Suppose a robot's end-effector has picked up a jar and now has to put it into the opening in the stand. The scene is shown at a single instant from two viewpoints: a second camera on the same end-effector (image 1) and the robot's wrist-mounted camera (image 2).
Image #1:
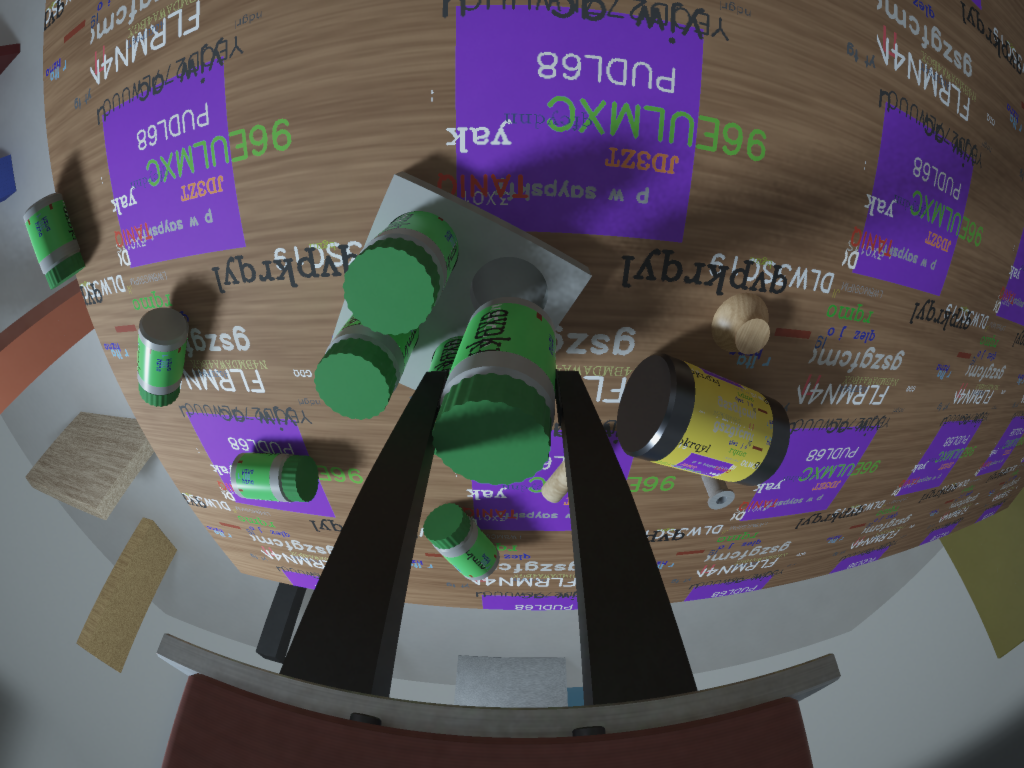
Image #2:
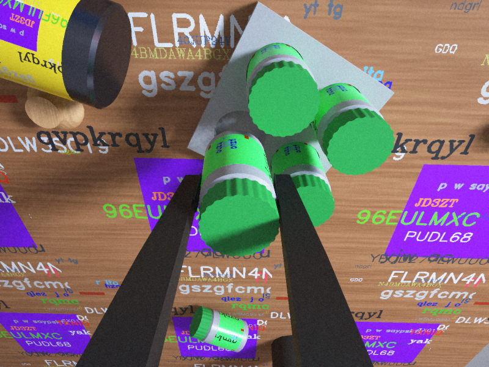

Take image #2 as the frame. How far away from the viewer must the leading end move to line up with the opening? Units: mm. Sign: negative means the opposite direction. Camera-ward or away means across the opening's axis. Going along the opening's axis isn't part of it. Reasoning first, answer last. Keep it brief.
Image #2: leading end at (234, 156), opening at (240, 135)
Image #1: leading end at (511, 334), opening at (508, 293)
Let g be the gap along the axis, d the offset away from image #2's camera, and s the offset to the right in image #2
s ≈ -2.2 mm
In image #2 it looks 12.3 mm out along the axis: 0.43 g + 0.9 d + 0.01 s = 12.3
In image #1 it looks 16.2 mm out along the axis: 0.38 g - 0.92 d - 0.02 s = 16.2
Solving: g = 35.1 mm, d = -3.1 mm
=> 3.1
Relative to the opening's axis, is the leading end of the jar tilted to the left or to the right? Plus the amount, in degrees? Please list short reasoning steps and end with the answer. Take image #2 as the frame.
Leading end at (234, 156)
50 mm back along its center line: (238, 209)
If it were straight, that would be at (229, 212)
The difference has a component of 8.4 px to the right
At about 2.25 px/mm, that's 8.4 / 2.25 = 3.7 mm
Its tail end leans asin(3.7 / 50) = 4° that way, so its leading end points to the left
=> 4° left
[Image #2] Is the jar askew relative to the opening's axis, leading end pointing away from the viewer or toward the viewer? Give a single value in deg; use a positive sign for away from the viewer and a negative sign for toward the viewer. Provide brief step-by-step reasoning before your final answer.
If it were straight, the jar would be seen about 30° from end-on
It's seen about 28° from end-on
Its tail end leans 30 - 28 = 2° toward the viewer, so its leading end points away from the viewer
=> 2
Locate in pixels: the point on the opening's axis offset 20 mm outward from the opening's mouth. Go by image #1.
(507, 311)
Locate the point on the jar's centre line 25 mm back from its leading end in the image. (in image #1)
(504, 370)
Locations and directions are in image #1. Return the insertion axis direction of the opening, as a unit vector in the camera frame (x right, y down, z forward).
[0.02, -0.57, 0.82]
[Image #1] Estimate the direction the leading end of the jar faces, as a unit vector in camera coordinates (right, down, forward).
[0.10, -0.59, 0.80]
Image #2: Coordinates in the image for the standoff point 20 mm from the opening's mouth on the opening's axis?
(239, 149)
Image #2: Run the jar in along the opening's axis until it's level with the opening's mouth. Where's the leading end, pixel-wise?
(237, 131)
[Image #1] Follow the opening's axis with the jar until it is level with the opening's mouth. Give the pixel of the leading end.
(513, 300)
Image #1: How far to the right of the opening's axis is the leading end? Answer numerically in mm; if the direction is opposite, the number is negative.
2.1
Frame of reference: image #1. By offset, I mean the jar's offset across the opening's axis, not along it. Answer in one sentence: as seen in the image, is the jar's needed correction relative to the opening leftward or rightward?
Its needed correction is leftward.
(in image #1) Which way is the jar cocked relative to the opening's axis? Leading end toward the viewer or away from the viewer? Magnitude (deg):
2° toward
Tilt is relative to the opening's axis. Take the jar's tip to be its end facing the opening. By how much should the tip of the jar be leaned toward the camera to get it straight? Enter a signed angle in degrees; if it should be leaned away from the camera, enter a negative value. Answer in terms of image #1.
-2°
